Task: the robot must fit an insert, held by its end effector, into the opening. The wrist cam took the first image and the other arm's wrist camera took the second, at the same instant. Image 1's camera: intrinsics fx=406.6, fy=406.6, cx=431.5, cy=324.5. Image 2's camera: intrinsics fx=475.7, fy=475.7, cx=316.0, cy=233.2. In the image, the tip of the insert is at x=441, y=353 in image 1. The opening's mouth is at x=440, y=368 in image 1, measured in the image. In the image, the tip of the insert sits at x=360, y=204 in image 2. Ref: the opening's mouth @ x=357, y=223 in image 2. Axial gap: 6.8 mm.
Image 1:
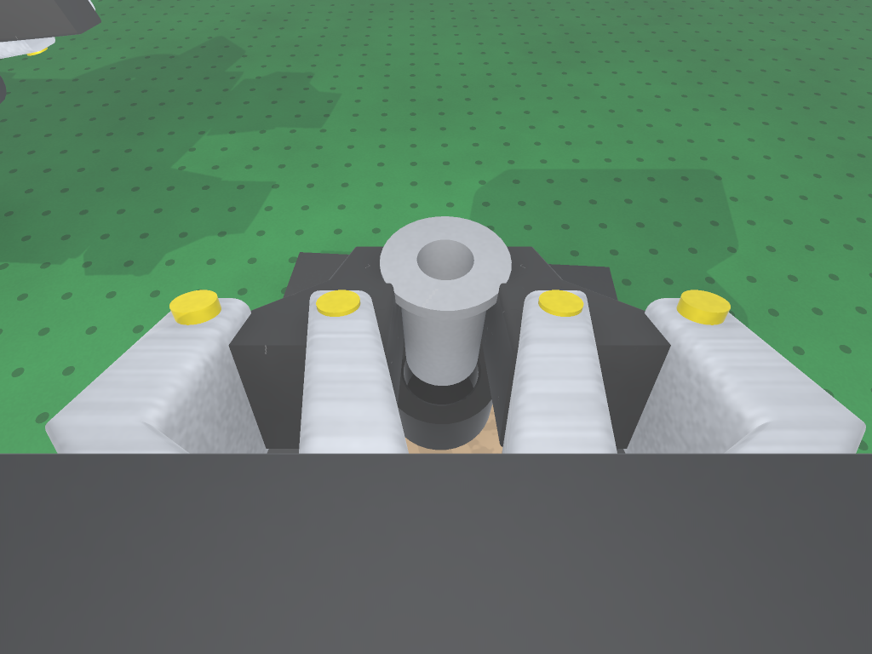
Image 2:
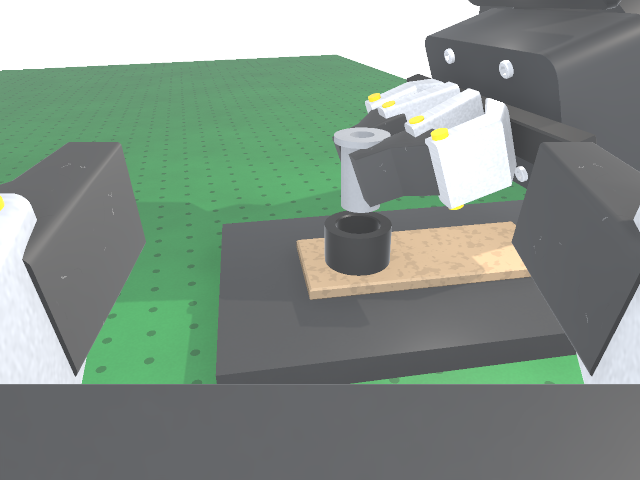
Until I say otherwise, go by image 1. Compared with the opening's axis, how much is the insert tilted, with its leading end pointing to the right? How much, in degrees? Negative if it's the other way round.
0
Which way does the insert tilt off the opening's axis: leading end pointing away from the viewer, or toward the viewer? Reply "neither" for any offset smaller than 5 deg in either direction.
neither
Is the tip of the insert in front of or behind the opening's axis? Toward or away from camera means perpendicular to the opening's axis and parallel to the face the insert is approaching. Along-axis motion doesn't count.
in front
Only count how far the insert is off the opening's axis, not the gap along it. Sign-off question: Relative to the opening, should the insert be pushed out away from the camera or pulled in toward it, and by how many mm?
Out away from the camera, 0.7 mm
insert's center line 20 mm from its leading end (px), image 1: x=444, y=279
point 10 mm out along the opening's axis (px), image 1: x=442, y=340
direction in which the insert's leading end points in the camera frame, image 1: [0.00, 0.59, 0.81]
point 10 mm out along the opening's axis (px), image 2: x=358, y=196
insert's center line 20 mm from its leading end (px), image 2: x=361, y=147
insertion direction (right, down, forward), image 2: [0.02, 0.89, 0.45]
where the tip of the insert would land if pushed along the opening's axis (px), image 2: x=360, y=223
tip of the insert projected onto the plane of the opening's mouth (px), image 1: x=441, y=372
